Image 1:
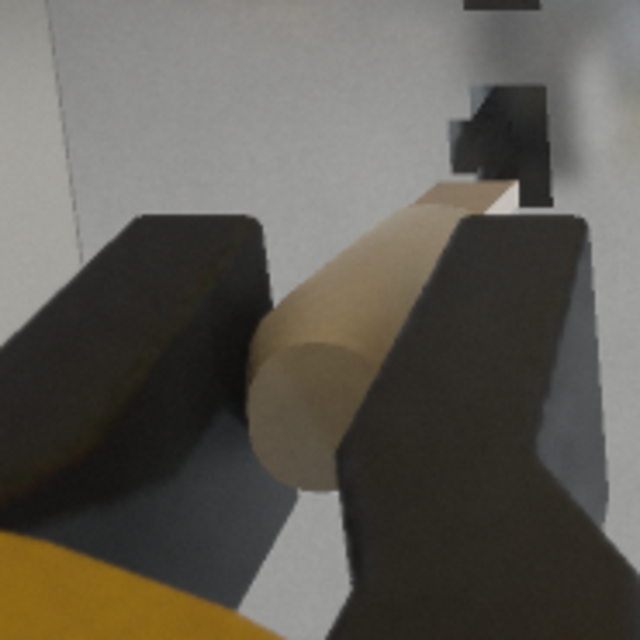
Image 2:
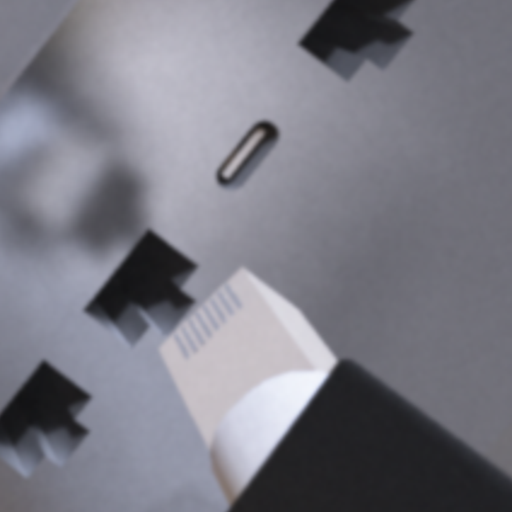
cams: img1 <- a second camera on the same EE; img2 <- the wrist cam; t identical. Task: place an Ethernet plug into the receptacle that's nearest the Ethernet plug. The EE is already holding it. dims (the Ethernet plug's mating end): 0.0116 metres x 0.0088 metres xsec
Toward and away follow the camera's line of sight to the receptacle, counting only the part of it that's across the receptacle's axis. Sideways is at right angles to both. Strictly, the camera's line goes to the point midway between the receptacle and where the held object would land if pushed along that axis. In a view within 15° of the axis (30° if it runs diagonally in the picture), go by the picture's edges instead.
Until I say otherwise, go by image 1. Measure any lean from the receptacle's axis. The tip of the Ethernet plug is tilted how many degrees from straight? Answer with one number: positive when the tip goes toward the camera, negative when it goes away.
-8.1°

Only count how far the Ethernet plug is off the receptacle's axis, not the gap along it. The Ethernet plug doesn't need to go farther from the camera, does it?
No, it doesn't.

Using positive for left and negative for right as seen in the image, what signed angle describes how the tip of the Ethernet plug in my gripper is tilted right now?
-4.5°

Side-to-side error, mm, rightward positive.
2.3 mm
